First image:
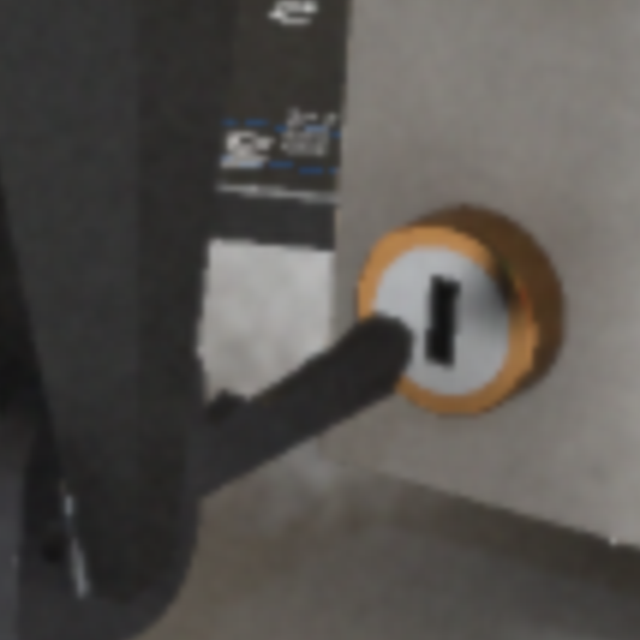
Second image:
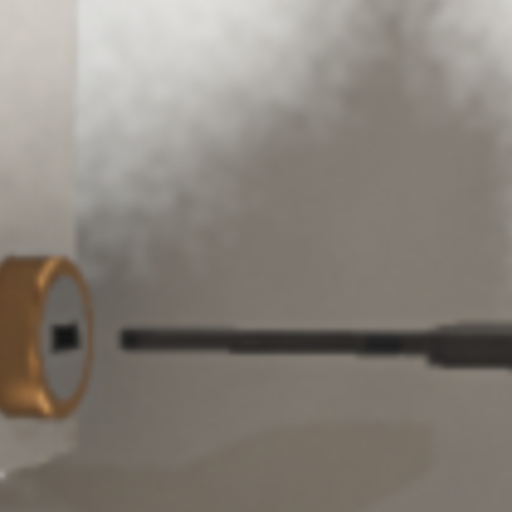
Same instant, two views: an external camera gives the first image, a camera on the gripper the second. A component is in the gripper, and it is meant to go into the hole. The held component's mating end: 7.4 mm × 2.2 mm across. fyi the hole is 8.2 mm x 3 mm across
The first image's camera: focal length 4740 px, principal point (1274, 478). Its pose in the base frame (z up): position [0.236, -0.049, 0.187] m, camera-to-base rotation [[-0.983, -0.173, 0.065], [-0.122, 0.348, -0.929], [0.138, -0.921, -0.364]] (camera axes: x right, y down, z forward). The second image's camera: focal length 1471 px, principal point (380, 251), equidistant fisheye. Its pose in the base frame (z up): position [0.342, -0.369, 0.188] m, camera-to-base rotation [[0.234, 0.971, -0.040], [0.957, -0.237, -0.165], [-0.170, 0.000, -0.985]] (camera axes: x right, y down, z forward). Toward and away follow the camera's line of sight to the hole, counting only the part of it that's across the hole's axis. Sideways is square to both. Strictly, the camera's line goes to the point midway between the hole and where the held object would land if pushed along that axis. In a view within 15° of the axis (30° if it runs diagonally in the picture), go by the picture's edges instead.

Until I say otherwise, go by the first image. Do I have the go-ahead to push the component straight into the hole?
Yes. It's lined up and straight, so push it straight in.
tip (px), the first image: (402, 342)
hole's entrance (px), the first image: (442, 321)
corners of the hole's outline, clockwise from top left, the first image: (430, 273), (460, 281), (453, 368), (423, 360)
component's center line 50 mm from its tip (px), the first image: (66, 518)
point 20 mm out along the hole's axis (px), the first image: (320, 385)
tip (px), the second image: (122, 339)
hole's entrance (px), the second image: (65, 338)
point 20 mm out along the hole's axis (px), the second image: (242, 341)
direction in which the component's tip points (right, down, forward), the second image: [-0.99, 0.00, 0.17]
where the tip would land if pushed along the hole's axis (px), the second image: (65, 338)
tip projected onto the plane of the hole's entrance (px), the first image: (442, 321)
